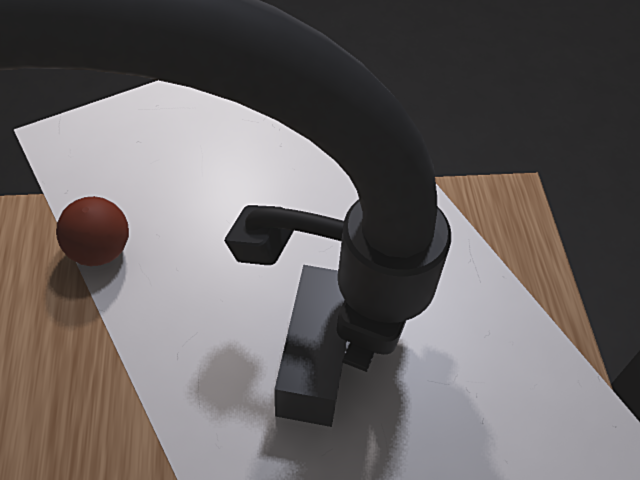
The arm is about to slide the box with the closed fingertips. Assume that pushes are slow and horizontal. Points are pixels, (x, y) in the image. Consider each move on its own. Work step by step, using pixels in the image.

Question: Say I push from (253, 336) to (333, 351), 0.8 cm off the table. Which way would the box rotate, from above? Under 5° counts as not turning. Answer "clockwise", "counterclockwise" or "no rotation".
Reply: Center of mass: (317, 343)
Looking along the push, its line passes 0.5 cm left of the center of mass.
Pushing on the left turns it clockwise.
Answer: clockwise

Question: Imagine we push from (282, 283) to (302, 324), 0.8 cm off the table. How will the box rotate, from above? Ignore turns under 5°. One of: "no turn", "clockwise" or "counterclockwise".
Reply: Center of mass: (317, 343)
The line of the push goes through the center of mass.
The fingertip meets that side 56° from head-on, so it slides along it, and the force ends up left of the center of mass.
That turns it clockwise.
Answer: clockwise

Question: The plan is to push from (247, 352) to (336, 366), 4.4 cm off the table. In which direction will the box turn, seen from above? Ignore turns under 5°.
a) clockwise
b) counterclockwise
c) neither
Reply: Center of mass: (317, 343)
Looking along the push, its line passes 2.6 cm right of the center of mass.
Pushing on the right turns it counterclockwise.
Answer: b

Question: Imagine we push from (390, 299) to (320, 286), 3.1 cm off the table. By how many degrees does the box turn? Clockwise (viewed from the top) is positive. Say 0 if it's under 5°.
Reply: Center of mass: (317, 343)
Looking along the push, its line passes 4.7 cm right of the center of mass.
Pushing on the right turns it counterclockwise.
Answer: -35

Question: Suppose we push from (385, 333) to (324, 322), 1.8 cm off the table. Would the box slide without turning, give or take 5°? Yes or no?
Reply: Center of mass: (317, 343)
Looking along the push, its line passes 2.3 cm right of the center of mass.
Pushing on the right turns it counterclockwise.
Answer: No
